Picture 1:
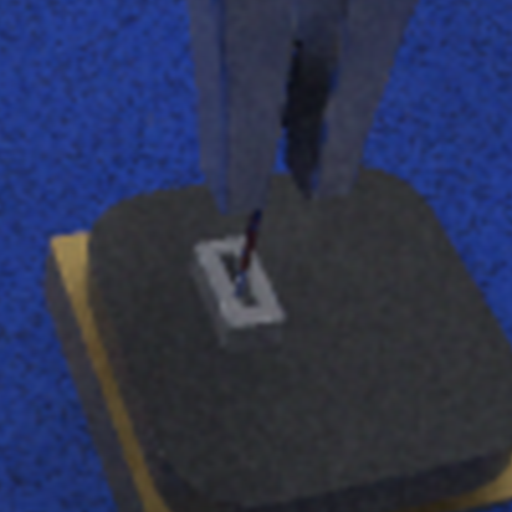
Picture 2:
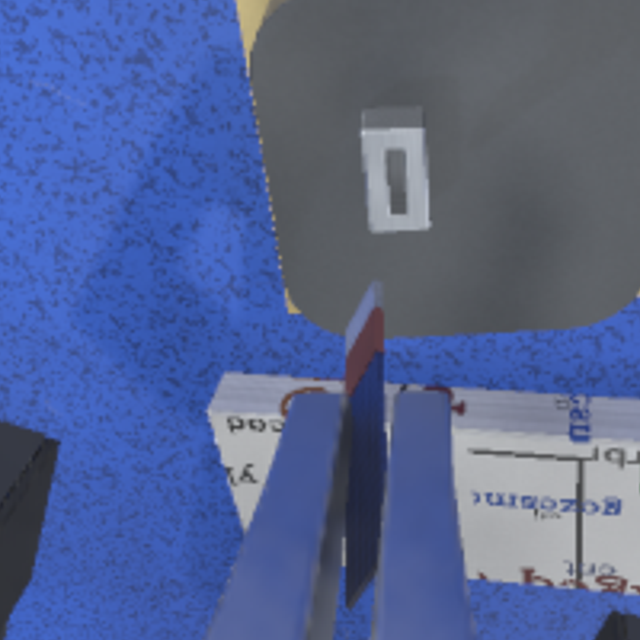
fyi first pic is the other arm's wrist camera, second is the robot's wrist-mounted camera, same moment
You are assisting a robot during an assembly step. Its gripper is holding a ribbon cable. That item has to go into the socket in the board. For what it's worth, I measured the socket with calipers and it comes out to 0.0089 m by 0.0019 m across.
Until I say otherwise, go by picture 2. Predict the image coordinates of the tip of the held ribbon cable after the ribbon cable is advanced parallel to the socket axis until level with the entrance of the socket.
[367, 243]
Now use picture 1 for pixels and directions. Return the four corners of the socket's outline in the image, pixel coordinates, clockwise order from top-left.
[220, 253], [235, 251], [259, 304], [244, 306]
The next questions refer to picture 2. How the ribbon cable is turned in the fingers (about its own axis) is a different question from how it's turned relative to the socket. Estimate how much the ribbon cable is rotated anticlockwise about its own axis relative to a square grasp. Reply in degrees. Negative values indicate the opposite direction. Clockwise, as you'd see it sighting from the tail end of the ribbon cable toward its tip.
-26
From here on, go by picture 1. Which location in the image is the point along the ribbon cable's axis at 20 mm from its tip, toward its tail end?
[276, 134]
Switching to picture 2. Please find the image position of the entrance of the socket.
[396, 183]
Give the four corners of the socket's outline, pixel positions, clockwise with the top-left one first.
[385, 150], [402, 150], [406, 215], [390, 216]
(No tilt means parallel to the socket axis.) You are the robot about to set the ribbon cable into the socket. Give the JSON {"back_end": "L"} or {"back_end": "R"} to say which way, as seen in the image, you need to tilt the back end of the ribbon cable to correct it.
{"back_end": "L"}
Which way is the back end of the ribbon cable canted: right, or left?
It's canted right.
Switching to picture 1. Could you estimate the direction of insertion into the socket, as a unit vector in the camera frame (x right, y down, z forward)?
[-0.15, 0.67, 0.73]
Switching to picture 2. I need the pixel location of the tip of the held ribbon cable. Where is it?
[363, 307]
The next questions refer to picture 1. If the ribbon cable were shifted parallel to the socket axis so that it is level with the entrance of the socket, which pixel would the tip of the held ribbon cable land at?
[231, 334]
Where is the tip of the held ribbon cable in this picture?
[242, 271]
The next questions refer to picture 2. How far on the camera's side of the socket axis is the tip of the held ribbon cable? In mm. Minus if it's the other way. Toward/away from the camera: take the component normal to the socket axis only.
-8.6
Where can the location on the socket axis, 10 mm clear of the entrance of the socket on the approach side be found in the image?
[394, 240]
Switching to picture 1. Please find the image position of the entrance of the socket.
[239, 278]
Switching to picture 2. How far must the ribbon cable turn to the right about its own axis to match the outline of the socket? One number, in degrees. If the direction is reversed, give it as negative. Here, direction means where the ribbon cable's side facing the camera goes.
-26
